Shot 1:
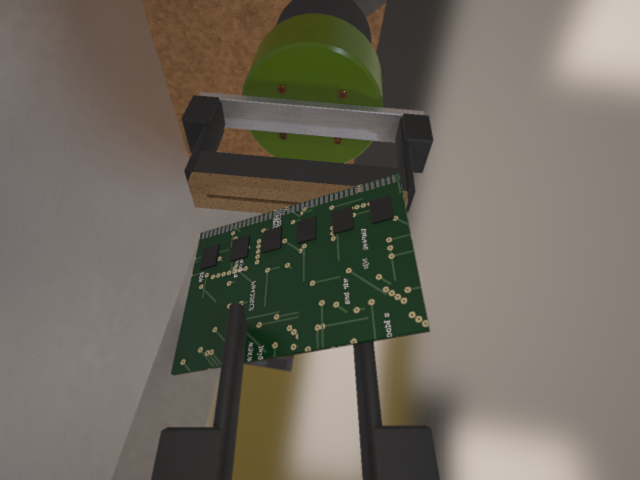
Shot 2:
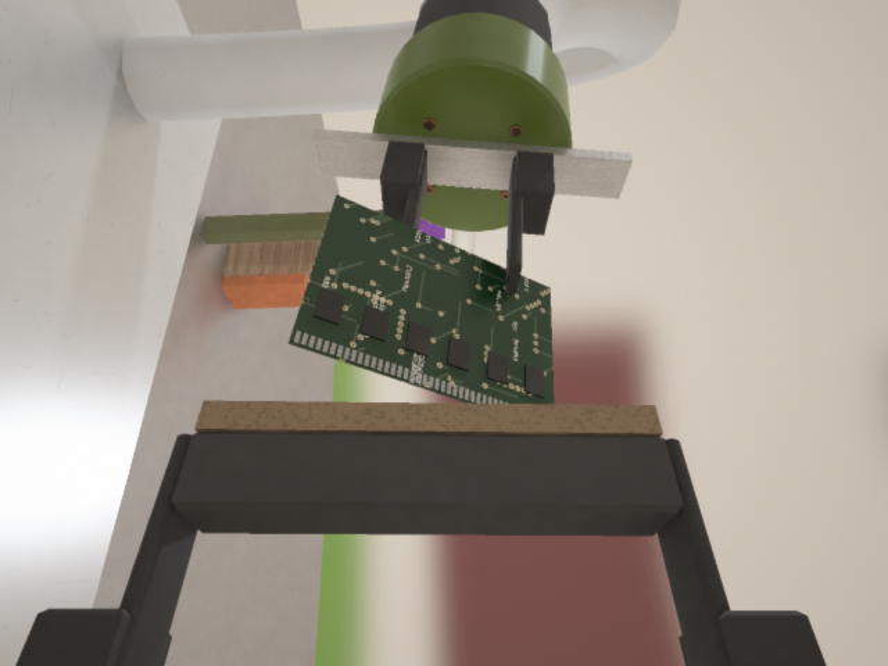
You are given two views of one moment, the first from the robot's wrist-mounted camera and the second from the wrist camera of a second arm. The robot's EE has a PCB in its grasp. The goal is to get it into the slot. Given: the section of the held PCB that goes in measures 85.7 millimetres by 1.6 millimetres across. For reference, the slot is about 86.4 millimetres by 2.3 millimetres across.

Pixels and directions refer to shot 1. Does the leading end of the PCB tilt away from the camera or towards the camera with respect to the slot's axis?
Towards
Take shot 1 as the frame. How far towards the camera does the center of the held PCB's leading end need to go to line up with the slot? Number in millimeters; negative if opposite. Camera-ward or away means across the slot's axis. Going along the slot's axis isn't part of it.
-21.0
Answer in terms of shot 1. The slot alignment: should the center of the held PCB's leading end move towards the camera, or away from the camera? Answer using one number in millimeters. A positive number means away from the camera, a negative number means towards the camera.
21.0
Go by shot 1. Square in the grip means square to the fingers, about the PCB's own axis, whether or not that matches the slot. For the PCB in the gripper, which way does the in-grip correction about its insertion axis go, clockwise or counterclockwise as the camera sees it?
clockwise
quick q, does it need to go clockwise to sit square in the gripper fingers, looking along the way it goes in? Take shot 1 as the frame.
yes
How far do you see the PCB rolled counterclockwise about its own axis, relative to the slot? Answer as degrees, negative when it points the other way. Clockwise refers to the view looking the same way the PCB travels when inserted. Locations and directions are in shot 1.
25.6
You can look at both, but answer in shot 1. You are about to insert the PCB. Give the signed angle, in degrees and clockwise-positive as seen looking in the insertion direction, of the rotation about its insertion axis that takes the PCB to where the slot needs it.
+25.6°
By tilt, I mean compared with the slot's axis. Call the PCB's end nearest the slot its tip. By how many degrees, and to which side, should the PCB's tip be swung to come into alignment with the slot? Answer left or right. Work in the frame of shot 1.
5.6 degrees, right
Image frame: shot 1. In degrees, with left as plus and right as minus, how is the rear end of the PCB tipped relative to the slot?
-5.6°
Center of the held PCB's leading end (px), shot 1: (292, 206)
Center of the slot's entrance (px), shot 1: (297, 204)
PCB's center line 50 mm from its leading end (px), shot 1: (287, 324)
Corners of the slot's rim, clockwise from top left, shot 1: (209, 195), (386, 210), (385, 214), (210, 198)
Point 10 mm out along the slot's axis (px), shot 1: (295, 220)
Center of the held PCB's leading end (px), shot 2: (432, 390)
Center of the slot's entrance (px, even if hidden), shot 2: (431, 421)
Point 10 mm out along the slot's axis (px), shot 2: (431, 385)
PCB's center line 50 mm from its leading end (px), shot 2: (447, 265)
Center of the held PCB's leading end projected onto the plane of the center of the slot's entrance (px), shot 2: (431, 460)
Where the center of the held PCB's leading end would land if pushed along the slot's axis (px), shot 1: (298, 170)
